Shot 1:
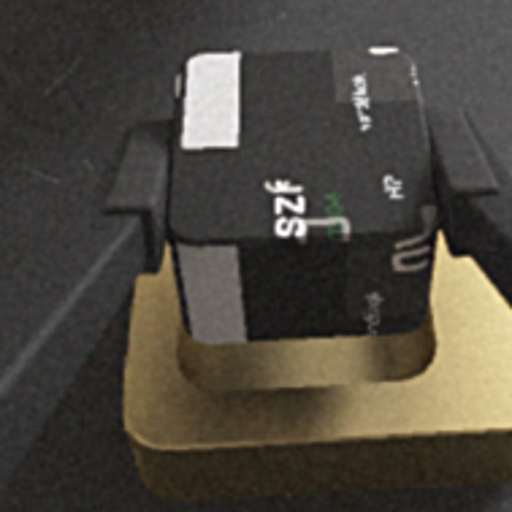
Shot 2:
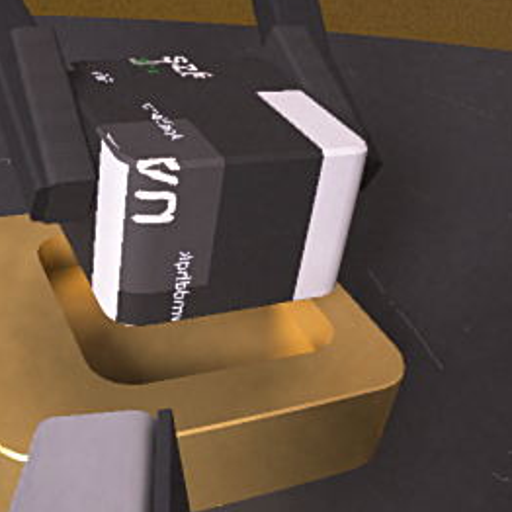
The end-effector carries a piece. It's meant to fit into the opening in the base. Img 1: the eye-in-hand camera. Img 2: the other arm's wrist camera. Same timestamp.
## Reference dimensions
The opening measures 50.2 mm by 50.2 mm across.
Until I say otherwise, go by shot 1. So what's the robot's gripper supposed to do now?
It's lined up and straight, so guide it straight in.
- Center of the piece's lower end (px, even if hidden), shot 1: (302, 239)
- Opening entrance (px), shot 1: (303, 273)
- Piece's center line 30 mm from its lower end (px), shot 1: (300, 136)
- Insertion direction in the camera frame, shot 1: [0.00, 0.73, 0.68]
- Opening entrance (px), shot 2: (180, 288)
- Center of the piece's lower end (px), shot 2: (187, 245)
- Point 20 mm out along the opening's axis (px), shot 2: (191, 202)
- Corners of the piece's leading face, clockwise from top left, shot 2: (49, 201), (239, 182), (339, 293), (116, 330)
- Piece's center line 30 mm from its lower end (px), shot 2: (206, 102)
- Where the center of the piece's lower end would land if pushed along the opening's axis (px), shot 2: (181, 290)
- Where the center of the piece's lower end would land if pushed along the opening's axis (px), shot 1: (303, 270)
